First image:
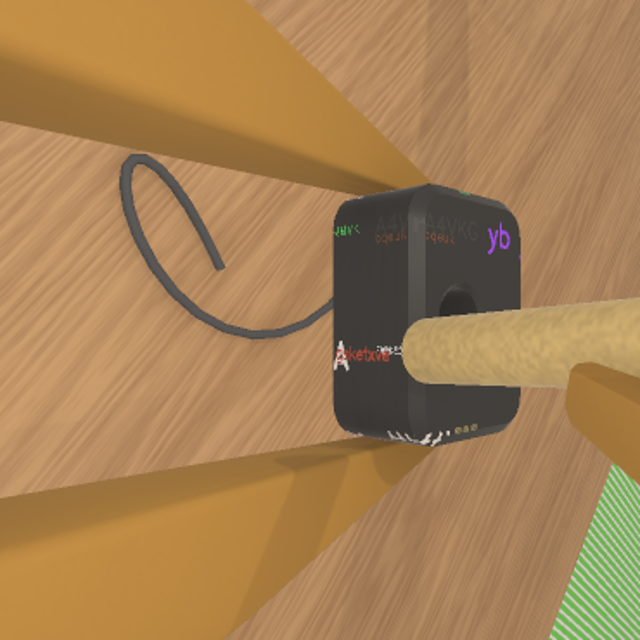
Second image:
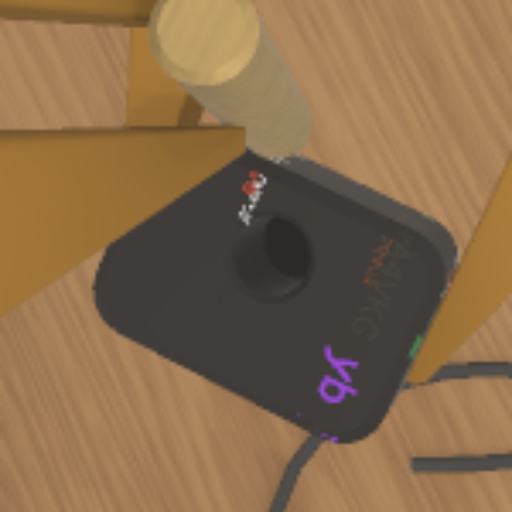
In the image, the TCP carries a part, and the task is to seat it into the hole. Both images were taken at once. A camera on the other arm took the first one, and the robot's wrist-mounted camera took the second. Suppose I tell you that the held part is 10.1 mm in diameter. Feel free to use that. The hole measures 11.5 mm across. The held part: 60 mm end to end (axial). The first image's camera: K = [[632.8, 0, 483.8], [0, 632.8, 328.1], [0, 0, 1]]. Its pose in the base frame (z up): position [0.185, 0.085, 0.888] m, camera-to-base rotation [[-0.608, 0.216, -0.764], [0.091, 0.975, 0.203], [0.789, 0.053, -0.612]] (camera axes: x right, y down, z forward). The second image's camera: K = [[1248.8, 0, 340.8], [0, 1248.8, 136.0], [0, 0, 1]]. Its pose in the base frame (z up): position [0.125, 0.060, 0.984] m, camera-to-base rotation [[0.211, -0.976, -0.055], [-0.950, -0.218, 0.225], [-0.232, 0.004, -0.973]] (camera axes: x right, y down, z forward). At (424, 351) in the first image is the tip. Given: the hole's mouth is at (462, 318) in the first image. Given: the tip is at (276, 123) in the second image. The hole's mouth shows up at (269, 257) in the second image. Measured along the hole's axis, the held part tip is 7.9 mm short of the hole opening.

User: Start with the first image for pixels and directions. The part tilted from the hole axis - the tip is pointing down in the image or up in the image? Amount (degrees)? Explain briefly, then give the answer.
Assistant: Tip at (424, 351)
30 mm back along its center line: (571, 346)
If it were straight, that would be at (599, 356)
The difference has a component of 10.6 px up in the image
At about 8.12 px/mm, that's 10.6 / 8.12 = 1.3 mm
Its rear end leans asin(1.3 / 30) = 2° that way, so its tip points down in the image
So: Down, 2°

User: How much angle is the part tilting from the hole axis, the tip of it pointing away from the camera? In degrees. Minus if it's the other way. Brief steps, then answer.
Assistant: If it were straight, the part would be seen about 47° from end-on
It's seen about 36° from end-on
Its rear end leans 47 - 36 = 11° toward the camera, so its tip points away from the camera
So: 11

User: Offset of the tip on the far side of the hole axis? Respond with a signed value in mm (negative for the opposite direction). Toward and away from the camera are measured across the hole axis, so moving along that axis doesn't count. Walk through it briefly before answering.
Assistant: The first image: tip at (424, 351), hole at (462, 318)
The second image: tip at (276, 123), hole at (269, 257)
Let g be the gap along the axis, d the offset away from the first image's camera, and s the offset downward in the first image
s ≈ 5.5 mm
In the first image it looks -6.0 mm out along the axis: 0.77 g + 0.64 d - 0.02 s = -6.0
In the second image it looks -15.7 mm across the axis (down is positive): 0.6 d - 0.8 s = -15.7
Solving: g = 8.0 mm, d = -18.8 mm
So: -18.8
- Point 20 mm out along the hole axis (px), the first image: (555, 317)
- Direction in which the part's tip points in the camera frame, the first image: [-0.65, 0.05, 0.75]
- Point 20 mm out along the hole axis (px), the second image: (231, 276)
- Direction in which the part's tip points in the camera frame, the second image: [0.06, 0.13, 0.99]
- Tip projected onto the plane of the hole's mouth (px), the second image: (289, 122)
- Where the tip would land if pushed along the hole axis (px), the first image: (389, 349)

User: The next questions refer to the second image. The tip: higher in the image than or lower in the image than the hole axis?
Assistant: Higher

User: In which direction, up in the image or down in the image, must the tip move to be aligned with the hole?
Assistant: Down

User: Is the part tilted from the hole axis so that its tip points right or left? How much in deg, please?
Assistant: Left, 7°

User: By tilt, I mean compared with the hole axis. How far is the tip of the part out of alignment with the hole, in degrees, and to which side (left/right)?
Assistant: 7 degrees, left
